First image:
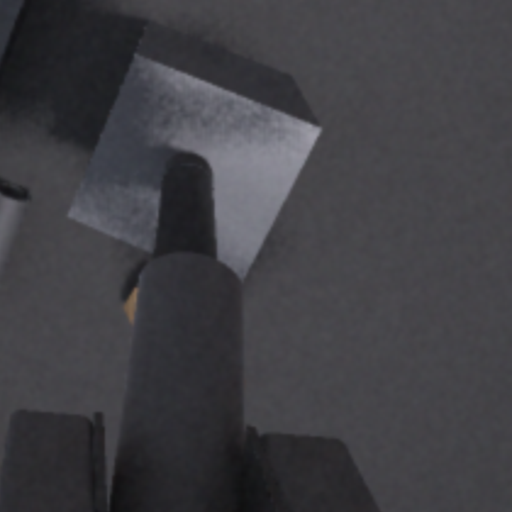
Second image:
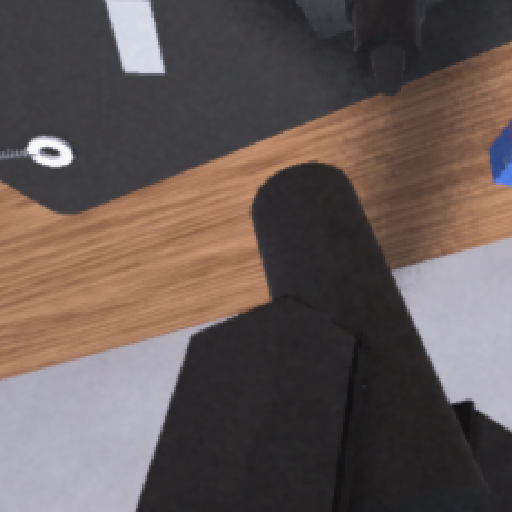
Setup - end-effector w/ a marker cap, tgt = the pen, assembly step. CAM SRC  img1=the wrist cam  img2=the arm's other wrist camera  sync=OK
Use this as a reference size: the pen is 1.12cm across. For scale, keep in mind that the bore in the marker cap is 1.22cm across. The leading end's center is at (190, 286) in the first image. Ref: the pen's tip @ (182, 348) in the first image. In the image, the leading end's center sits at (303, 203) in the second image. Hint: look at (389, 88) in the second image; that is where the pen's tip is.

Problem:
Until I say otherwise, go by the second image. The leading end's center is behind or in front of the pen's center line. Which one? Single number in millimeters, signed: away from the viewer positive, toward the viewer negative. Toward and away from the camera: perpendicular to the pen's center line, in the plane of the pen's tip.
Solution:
12.7
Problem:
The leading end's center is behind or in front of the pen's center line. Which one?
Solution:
Behind
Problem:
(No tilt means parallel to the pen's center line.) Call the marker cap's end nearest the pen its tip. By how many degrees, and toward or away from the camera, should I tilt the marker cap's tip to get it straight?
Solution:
15.2 degrees, toward the camera.
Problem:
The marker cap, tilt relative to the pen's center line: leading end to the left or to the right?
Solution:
Left
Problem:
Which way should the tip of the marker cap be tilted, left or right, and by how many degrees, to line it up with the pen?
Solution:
Right, 16.0 degrees
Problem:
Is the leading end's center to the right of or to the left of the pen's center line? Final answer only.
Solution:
Left
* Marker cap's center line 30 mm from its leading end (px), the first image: (178, 471)
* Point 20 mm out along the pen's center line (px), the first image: (180, 420)
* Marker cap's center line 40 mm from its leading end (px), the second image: (387, 451)
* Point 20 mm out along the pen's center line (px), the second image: (395, 201)
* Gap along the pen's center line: 11.9 mm
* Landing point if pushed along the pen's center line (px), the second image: (306, 141)
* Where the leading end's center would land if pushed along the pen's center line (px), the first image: (190, 254)
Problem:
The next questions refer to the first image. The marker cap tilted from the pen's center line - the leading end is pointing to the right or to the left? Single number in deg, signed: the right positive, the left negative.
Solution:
2.0
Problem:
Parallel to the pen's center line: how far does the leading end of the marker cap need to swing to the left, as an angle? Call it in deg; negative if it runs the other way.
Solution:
2.0
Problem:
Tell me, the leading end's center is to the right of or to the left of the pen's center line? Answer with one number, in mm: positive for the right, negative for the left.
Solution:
1.0
